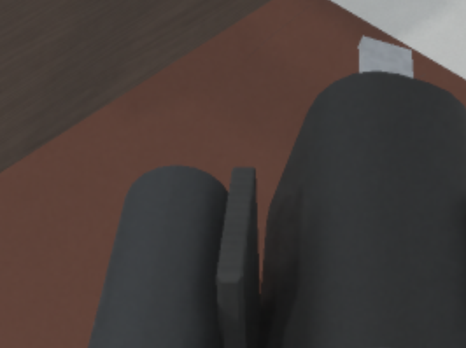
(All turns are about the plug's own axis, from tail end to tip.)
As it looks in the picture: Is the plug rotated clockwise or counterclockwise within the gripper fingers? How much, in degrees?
20° clockwise

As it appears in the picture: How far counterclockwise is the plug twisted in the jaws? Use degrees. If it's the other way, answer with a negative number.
-20
